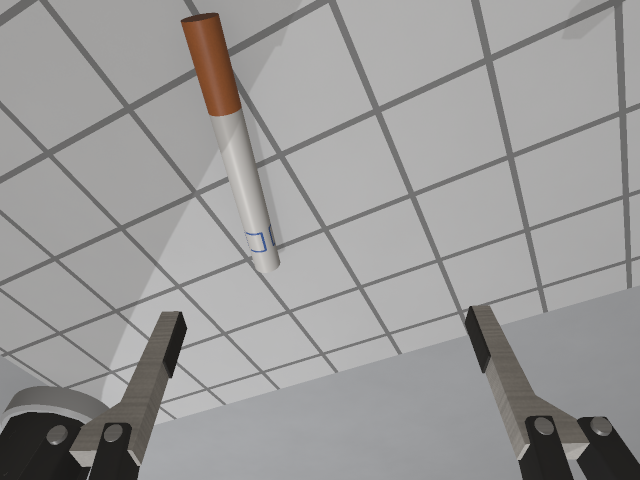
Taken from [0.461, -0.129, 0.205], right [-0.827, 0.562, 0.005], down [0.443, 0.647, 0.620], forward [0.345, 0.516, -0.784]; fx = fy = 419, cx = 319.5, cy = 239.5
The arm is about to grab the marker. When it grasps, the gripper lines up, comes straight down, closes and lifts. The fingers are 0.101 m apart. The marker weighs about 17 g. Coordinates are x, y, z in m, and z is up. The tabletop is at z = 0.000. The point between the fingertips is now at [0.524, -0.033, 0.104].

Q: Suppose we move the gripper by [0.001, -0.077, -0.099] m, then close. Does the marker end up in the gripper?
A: Yes.

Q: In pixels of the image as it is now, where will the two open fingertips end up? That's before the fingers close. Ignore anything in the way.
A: [113, 56] and [337, 51]
